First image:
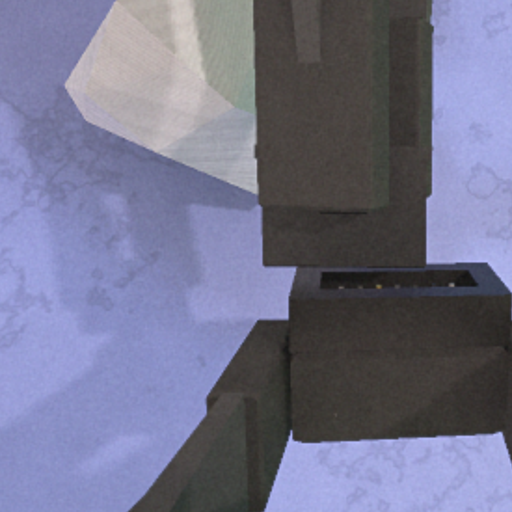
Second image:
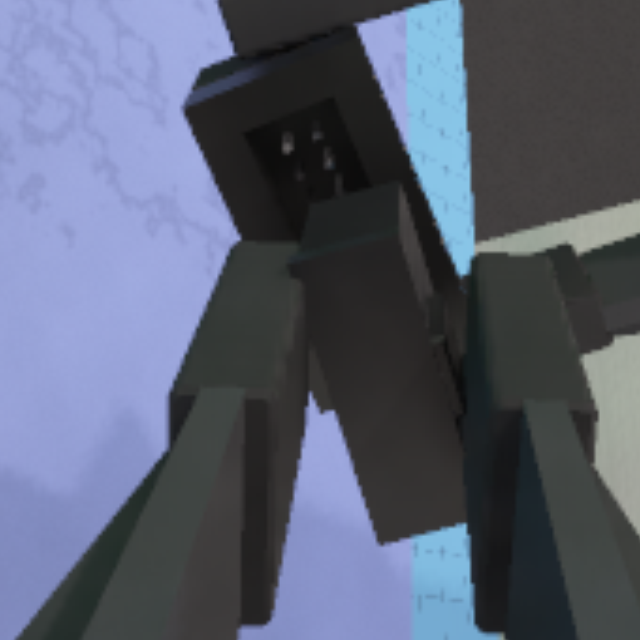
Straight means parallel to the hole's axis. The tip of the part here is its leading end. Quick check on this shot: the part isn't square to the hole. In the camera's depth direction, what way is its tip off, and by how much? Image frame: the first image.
Toward the camera, 5°
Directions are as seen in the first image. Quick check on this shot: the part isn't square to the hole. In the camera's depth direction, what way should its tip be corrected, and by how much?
Away from the camera, 5°
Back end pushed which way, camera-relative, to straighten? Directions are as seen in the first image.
Toward the camera.
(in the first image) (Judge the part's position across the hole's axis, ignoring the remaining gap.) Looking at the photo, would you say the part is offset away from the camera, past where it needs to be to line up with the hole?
No
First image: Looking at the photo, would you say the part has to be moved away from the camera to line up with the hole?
Yes
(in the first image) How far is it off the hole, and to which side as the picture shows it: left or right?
7.9 mm to the left
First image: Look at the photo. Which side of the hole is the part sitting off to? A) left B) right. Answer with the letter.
A
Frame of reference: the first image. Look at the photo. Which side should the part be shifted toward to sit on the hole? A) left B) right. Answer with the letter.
B
